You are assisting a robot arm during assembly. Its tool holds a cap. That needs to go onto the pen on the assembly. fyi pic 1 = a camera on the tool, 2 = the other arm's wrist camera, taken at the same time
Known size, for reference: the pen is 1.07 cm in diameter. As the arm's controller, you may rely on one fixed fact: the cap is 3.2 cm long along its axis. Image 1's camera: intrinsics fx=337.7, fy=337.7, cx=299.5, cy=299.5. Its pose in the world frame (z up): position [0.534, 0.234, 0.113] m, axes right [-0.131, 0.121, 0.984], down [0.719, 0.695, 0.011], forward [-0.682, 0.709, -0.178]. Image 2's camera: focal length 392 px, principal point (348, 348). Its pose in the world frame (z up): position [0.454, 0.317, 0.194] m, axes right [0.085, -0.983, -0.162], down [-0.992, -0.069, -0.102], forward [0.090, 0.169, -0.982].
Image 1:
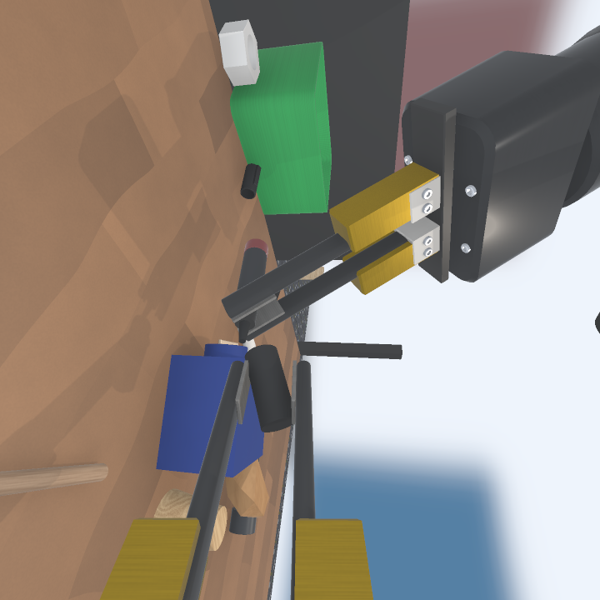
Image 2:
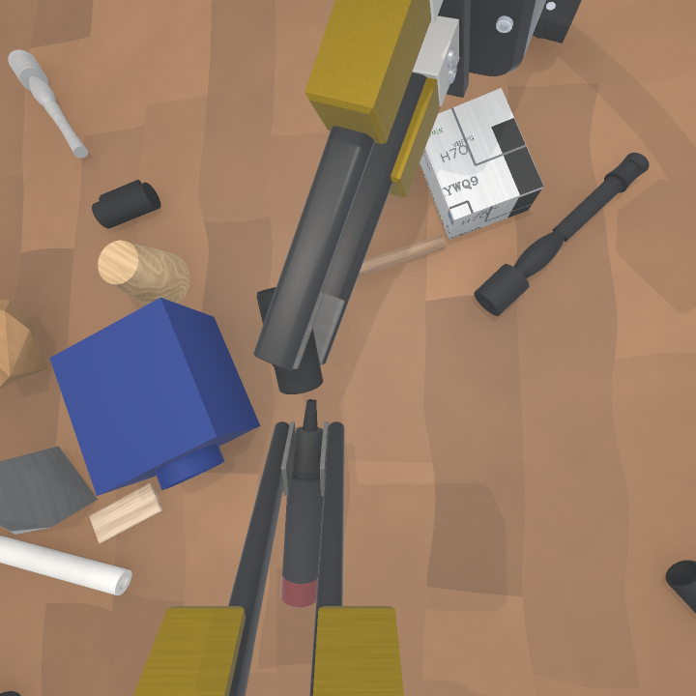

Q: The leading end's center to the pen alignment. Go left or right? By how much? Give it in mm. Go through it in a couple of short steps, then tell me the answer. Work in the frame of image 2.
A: Leading end at (301, 385), pen at (311, 400)
Gap along the axis ≈ 6.0 mm
Pushed straight on, it lands at (300, 404)
Its miss has a component of 11.1 px left
Scale that way ≈ 2.98 px/mm
Offset = 11.1 / 2.98 = 3.7 mm
Answer: Right, 3.7 mm
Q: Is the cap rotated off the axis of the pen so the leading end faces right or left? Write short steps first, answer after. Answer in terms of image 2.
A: Leading end at (301, 385)
10 mm back along its center line: (295, 356)
If it were straight, that would be at (303, 355)
The difference has a component of 7.7 px left
At about 3.12 px/mm, that's 7.7 / 3.12 = 2.5 mm
Its tail end leans asin(2.5 / 10) = 14° that way, so its leading end points right
Answer: Right
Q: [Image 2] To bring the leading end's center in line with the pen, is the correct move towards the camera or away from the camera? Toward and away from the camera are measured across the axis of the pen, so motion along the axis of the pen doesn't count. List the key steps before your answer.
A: Image 2: leading end at (301, 385), pen at (311, 400)
Image 1: leading end at (260, 352), pen at (242, 341)
Let g be the gap along the axis, d the offset away from image 2's camera, and s the offset to the right in image 2
s ≈ -3.7 mm
In image 2 it looks 4.5 mm out along the axis: 0.99 g + 0.17 d = 4.5
In image 1 it looks 8.9 mm across the axis (right is positive): -0.82 d - 0.57 s = 8.9
Solving: g = 6.0 mm, d = -8.3 mm
Answer: Away
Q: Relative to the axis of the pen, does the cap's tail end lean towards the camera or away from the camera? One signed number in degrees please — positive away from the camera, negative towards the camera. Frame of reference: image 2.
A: -13
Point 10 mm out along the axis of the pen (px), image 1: (239, 360)
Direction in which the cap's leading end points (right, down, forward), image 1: [-0.29, -0.78, 0.56]
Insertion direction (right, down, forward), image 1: [0.01, -0.71, 0.70]
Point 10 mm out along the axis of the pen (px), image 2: (313, 371)
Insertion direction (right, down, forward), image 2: [-0.06, 1.00, 0.04]
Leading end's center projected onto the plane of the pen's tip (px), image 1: (262, 341)
